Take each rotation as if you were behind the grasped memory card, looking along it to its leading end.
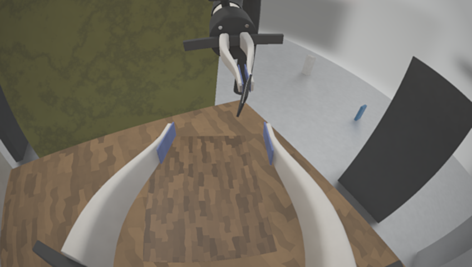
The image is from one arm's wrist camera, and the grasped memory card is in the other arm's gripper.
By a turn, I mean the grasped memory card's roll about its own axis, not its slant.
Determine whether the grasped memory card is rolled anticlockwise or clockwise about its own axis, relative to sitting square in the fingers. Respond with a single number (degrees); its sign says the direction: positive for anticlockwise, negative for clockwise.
18.2
